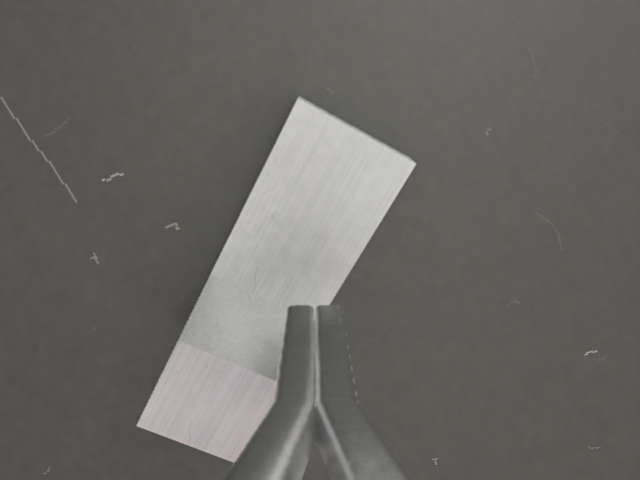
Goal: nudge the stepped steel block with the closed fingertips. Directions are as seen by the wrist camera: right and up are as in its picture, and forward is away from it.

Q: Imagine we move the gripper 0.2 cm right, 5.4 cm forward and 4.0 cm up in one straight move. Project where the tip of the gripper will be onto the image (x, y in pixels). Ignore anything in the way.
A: [321, 202]

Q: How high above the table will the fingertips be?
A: -1.9 cm

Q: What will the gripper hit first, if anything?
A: The stepped steel block

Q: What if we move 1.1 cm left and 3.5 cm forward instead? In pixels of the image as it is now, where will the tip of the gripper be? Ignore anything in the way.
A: [284, 309]

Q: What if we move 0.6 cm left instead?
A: [291, 328]
